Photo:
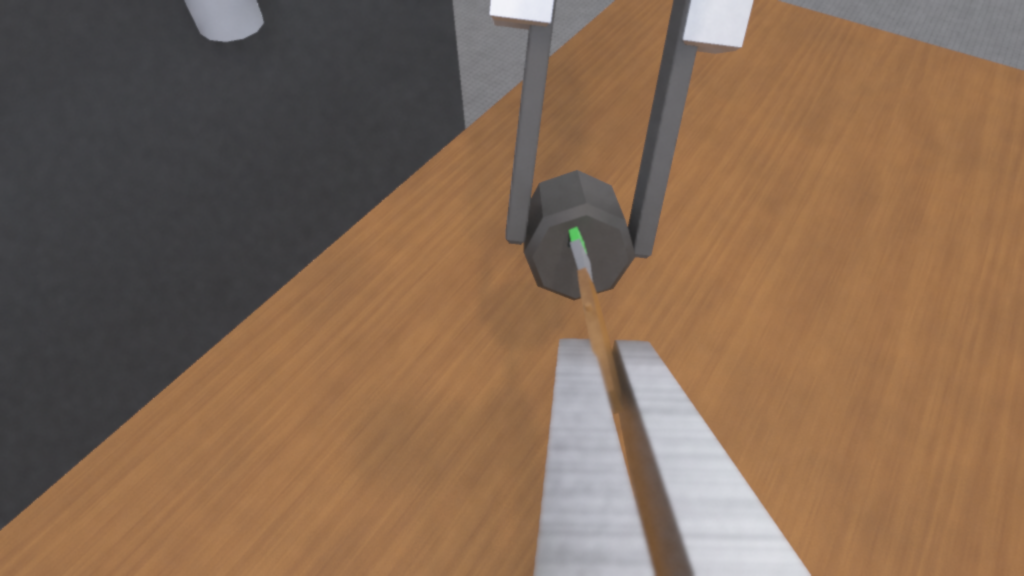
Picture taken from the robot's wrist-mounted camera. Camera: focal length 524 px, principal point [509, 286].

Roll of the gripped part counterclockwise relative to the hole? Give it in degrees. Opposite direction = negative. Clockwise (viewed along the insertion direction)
+28

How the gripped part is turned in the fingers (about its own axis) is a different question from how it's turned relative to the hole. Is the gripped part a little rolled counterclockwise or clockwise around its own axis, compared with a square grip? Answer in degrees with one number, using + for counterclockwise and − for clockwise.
+28

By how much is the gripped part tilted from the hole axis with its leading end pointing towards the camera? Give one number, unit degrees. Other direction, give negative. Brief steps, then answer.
If it were straight, the gripped part would be seen about 29° from end-on
It's seen about 29° from end-on
Its rear end leans 29 - 29 = 0°
So: 0

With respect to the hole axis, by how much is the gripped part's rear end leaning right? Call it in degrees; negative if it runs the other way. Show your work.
Leading end at [576, 234]
50 mm back along its center line: [601, 347]
If it were straight, that would be at [600, 348]
The difference has a component of 1.0 px right
At about 4.82 px/mm, that's 1.0 / 4.82 = 0.2 mm
Its rear end leans asin(0.2 / 50) = 0° that way
So: 0

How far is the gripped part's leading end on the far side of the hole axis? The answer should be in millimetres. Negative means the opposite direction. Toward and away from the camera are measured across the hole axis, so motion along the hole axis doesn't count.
-3.1

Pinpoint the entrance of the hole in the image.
[573, 238]

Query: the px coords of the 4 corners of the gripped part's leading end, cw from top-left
[570, 229], [576, 227], [582, 239], [575, 242]

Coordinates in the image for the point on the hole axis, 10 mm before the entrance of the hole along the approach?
[577, 255]

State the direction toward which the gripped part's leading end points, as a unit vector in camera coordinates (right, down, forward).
[0.00, -0.56, 0.83]

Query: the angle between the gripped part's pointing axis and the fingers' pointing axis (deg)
0

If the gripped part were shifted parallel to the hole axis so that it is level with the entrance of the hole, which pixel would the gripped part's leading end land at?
[574, 228]
